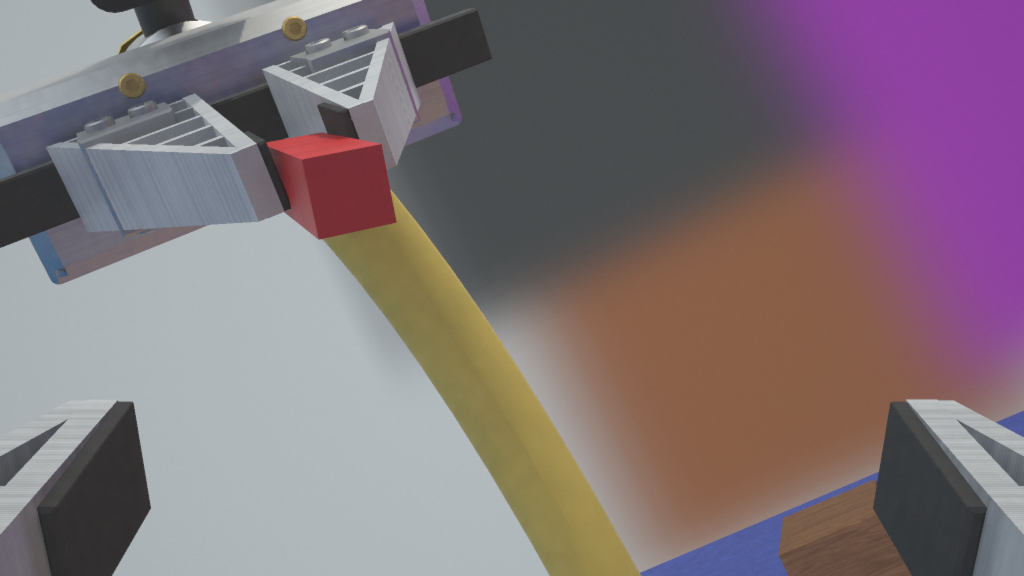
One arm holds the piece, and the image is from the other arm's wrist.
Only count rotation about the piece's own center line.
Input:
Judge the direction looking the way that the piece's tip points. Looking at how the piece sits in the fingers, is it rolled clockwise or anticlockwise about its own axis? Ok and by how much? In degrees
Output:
10° anticlockwise
